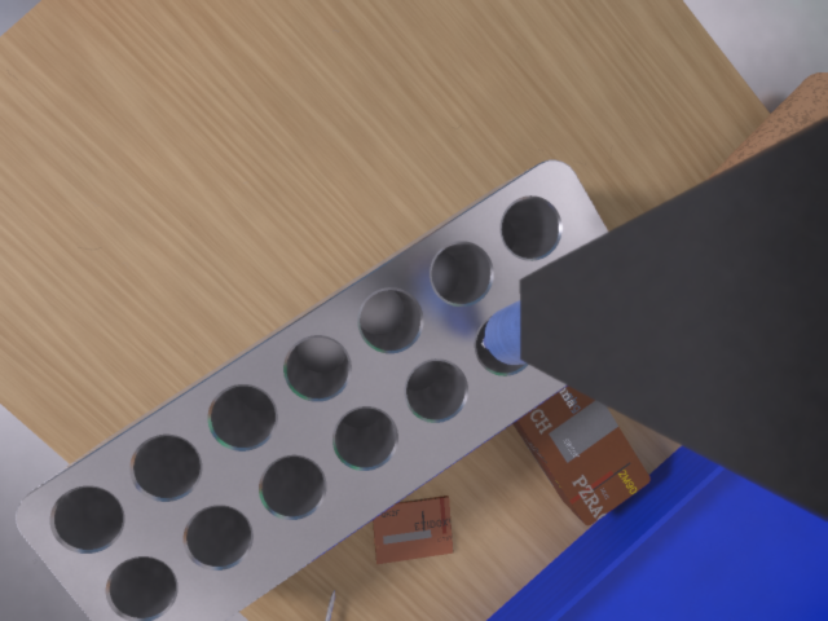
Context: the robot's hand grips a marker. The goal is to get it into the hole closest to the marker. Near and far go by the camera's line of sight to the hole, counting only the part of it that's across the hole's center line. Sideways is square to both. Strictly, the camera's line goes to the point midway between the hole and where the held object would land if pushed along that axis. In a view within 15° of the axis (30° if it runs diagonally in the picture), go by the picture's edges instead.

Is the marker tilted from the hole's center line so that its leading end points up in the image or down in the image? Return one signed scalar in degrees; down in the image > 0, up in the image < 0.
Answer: +10
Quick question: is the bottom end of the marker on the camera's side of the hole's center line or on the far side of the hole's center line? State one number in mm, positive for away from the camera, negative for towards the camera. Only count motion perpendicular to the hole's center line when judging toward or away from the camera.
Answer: -7
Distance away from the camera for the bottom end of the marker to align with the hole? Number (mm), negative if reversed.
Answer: +7
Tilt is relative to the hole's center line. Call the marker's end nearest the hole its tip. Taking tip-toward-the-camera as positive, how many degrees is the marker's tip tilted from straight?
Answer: -5 degrees
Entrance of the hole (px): (505, 344)
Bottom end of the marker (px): (484, 343)
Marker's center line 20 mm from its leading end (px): (502, 338)
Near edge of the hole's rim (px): (479, 332)
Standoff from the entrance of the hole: 0 mm
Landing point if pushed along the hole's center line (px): (484, 343)
